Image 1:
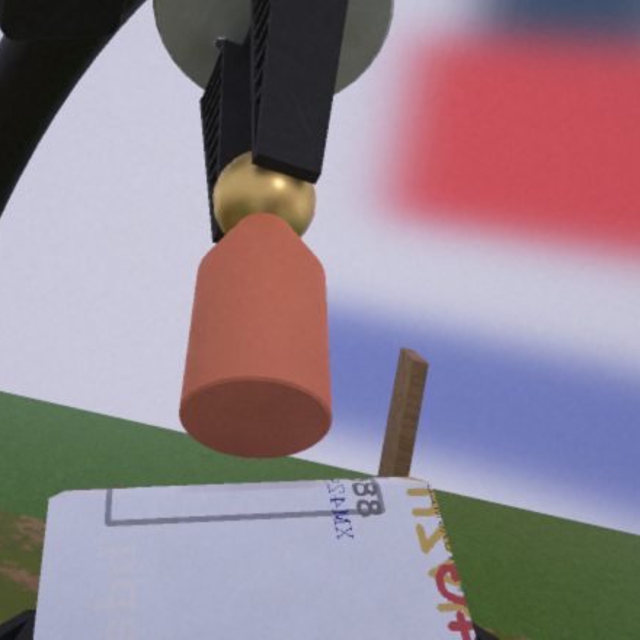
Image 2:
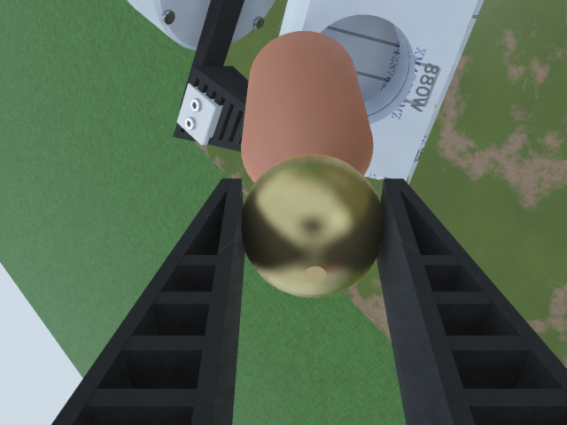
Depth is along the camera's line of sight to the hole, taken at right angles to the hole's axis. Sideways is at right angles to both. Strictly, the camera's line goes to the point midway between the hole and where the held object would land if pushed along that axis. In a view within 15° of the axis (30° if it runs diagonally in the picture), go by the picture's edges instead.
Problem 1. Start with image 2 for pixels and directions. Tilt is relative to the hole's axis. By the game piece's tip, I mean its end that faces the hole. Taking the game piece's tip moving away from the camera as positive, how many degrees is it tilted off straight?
-6°
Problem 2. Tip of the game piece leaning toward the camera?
Yes
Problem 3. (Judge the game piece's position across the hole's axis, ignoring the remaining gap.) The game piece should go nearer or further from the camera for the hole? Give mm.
Further, 7.6 mm.
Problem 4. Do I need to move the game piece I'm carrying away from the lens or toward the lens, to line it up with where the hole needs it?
I need to move it away from the lens.
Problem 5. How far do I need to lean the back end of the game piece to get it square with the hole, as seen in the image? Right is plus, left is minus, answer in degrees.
5°
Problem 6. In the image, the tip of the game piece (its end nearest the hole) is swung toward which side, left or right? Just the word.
right
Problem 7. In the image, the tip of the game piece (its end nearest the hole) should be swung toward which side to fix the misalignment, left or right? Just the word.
left
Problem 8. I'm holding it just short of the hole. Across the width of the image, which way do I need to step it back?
To the right.
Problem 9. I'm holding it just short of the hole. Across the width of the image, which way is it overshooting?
To the left.
